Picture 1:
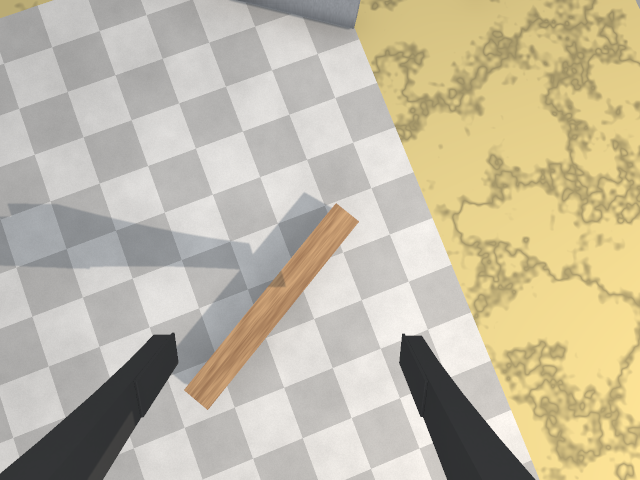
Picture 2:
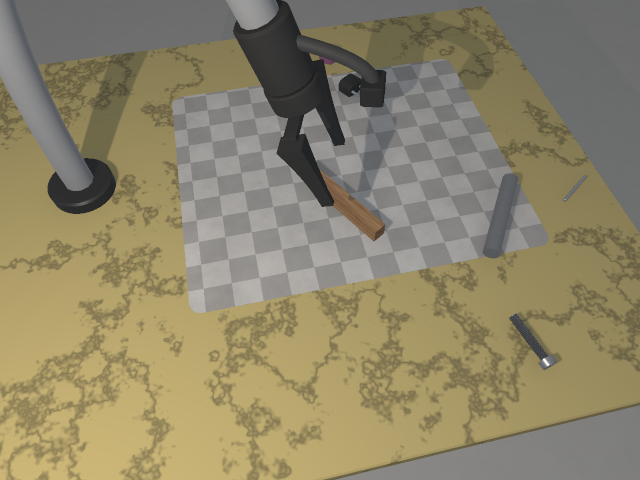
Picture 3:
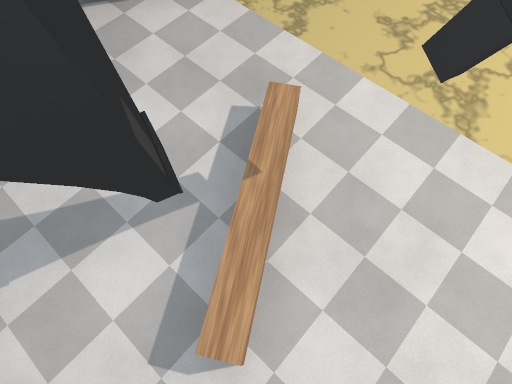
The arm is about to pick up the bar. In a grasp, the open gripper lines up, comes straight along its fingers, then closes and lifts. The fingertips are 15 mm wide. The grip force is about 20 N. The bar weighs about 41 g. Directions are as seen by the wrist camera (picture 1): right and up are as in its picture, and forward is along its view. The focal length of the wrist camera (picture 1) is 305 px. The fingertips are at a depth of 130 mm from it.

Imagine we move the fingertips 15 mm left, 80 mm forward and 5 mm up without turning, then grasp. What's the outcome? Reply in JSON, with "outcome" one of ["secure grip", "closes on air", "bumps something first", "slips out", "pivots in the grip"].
{"outcome": "secure grip"}
